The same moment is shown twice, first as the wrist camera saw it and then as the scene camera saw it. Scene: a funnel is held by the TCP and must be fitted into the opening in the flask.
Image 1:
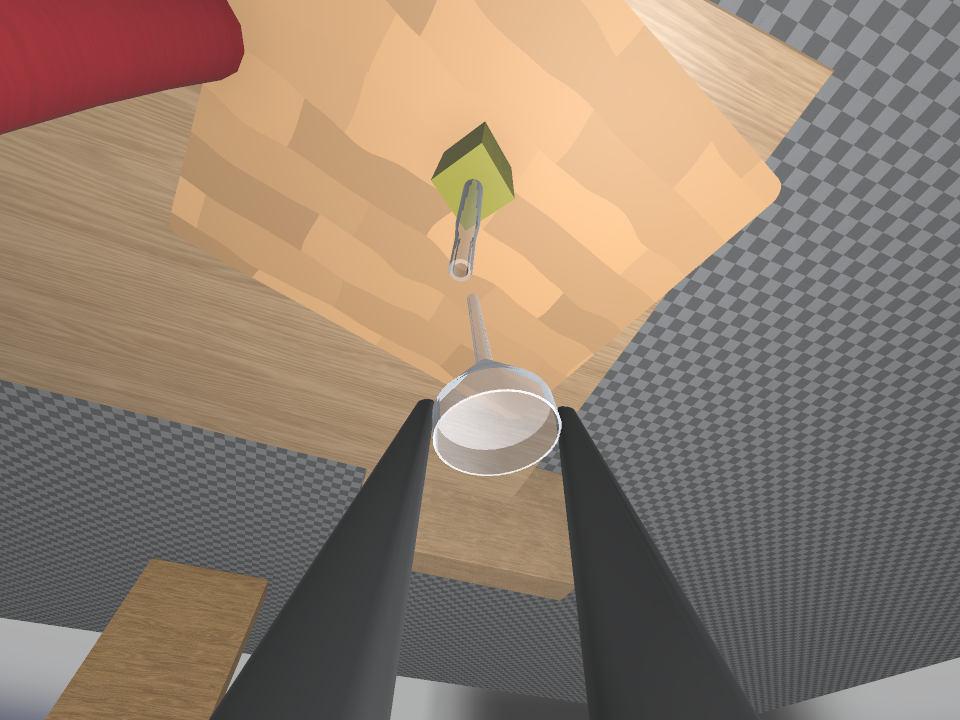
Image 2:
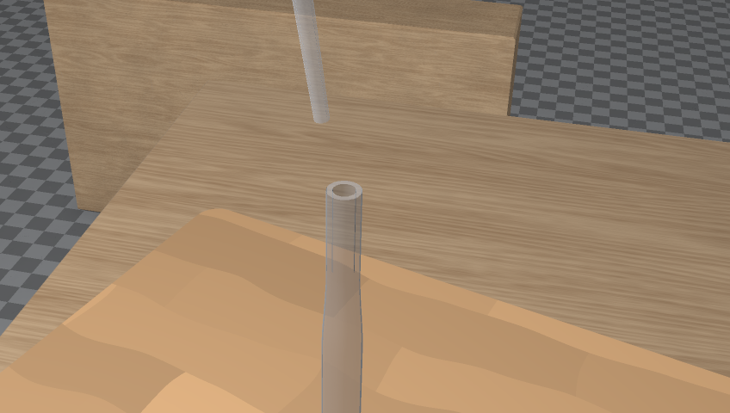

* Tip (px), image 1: (472, 298)
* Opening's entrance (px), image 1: (460, 270)
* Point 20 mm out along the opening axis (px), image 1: (457, 289)
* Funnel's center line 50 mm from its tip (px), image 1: (485, 370)
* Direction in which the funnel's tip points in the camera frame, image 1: [-0.11, -0.63, 0.77]
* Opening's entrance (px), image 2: (344, 190)
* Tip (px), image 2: (321, 119)
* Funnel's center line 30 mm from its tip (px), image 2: (307, 31)
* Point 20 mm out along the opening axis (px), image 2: (345, 137)
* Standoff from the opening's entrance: 26.6 mm
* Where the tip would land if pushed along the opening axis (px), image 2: (321, 190)
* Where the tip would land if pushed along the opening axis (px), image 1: (475, 271)
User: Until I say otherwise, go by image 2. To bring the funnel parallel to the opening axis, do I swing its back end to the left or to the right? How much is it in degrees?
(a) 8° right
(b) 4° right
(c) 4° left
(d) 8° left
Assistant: a
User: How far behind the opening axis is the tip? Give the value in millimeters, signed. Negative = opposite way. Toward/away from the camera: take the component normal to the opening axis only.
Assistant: -0.2
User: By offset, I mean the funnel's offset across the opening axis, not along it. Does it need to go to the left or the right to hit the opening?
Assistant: right
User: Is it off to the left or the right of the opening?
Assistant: left
